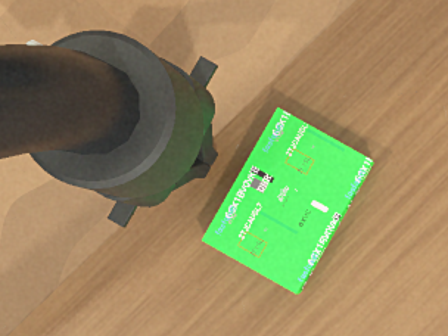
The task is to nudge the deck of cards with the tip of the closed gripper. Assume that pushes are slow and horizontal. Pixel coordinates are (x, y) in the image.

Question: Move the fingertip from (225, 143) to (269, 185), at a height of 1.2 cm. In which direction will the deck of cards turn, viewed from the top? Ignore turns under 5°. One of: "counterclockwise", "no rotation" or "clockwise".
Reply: no rotation
